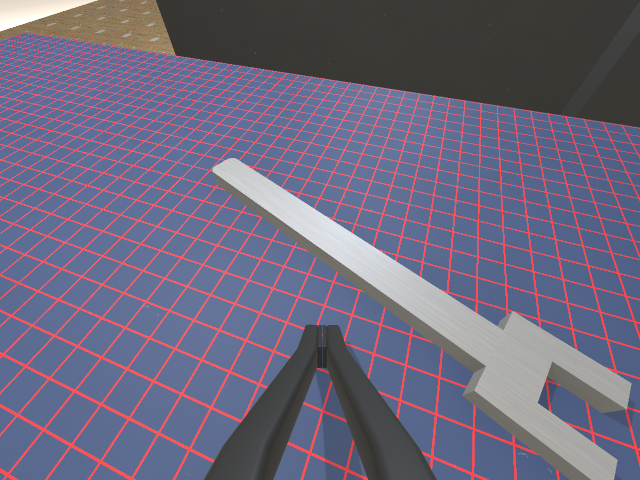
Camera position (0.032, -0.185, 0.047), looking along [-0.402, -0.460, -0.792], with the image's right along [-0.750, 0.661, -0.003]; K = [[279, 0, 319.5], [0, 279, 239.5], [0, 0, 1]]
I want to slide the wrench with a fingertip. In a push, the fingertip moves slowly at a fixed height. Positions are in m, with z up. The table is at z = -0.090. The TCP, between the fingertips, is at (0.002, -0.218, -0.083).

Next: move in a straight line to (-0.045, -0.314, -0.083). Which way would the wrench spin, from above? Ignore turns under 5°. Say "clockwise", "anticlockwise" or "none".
clockwise
